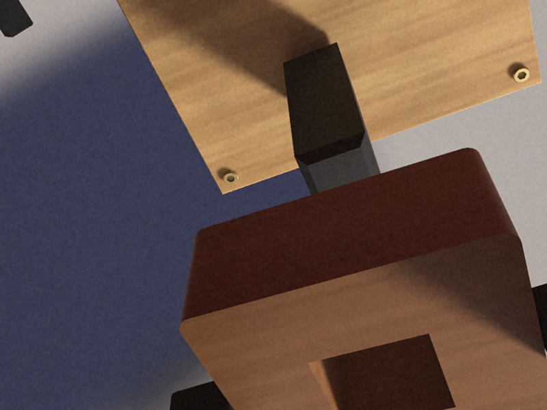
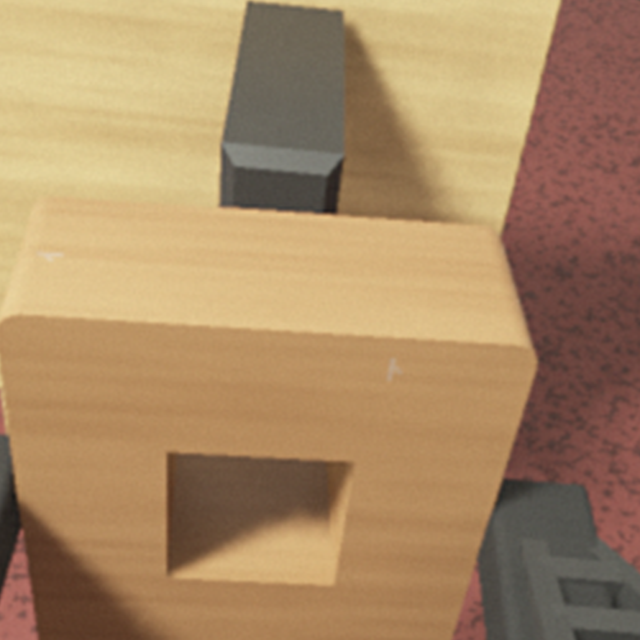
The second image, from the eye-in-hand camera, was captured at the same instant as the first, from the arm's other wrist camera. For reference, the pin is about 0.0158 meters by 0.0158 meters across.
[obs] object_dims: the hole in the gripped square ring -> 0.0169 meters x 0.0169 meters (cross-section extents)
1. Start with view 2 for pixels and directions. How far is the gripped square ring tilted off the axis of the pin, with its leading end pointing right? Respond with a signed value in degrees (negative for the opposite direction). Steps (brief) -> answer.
Leading end at [257, 397]
10 mm back along its center line: [256, 459]
If it were straight, that would be at [251, 459]
The difference has a component of 5.2 px right
At about 9.92 px/mm, that's 5.2 / 9.92 = 0.5 mm
Its back end leans asin(0.5 / 10) = 3° that way, so its leading end points left
Answer: -3

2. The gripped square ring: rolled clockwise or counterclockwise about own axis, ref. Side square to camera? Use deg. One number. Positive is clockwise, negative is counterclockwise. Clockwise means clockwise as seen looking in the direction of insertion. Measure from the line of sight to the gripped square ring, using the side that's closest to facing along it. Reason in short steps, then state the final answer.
Across its leading end, its midline runs from [49, 385] to [459, 408]
Square to the camera, that would run from [50, 394] to [461, 400]
So it's rolled about 3° clockwise
Answer: 3

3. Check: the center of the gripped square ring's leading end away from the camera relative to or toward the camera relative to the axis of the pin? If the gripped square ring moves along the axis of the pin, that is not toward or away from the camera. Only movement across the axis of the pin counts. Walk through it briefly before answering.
View 2: leading end at [257, 397], pin at [277, 212]
View 1: leading end at [369, 290], pin at [342, 178]
Let g be the gap along the axis, d the offset away from view 2's camera, and s the offset to the right in view 2
s ≈ -0.4 mm
In view 2 it looks 19.1 mm out along the axis: 0.48 g + 0.88 d = 19.1
In view 1 it looks 19.2 mm out along the axis: 0.56 g - 0.82 d + 0.1 s = 19.2
Solving: g = 36.8 mm, d = 1.6 mm
Answer: Away

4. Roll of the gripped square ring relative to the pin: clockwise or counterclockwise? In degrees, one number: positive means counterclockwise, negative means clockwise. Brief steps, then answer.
Across its leading end, its midline runs from [49, 385] to [459, 408]
Matched to the pin, that would run from [49, 385] to [459, 408]
So it's rolled about 0°
Answer: 0
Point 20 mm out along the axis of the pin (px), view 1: [355, 236]
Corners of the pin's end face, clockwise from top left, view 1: [307, 165], [360, 147], [376, 190], [325, 207]
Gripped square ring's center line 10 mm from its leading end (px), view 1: [376, 337]
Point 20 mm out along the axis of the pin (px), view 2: [269, 298]
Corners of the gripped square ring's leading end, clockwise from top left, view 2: [30, 192], [506, 226], [423, 547], [63, 530]
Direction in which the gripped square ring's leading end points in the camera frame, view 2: [-0.01, -0.72, 0.70]
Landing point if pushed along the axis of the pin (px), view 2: [273, 224]
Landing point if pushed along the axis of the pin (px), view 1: [341, 171]

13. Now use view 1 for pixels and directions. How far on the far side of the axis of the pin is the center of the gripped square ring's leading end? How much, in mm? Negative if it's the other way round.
-1.7

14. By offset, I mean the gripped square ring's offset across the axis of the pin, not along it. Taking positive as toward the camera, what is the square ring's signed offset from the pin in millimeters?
+1.7 mm
